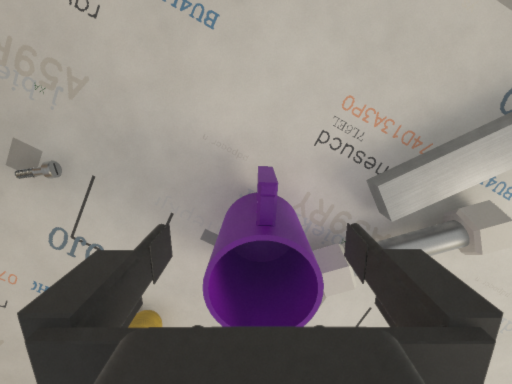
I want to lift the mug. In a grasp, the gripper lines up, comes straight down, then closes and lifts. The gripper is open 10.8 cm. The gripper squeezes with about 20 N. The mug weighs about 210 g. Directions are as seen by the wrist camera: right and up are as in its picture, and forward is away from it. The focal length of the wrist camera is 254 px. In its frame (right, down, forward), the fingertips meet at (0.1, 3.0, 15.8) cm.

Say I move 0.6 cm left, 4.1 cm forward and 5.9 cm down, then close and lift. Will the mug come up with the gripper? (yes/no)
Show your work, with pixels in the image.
Open fingertips: (180, 304) and (318, 304)
Their height above the table: 5.9 cm
Way in: clear.
The fingers overlap it by 3.5 cm from their tips.
They only catch its edge, so the first finger pushes it aside.
Answer: no
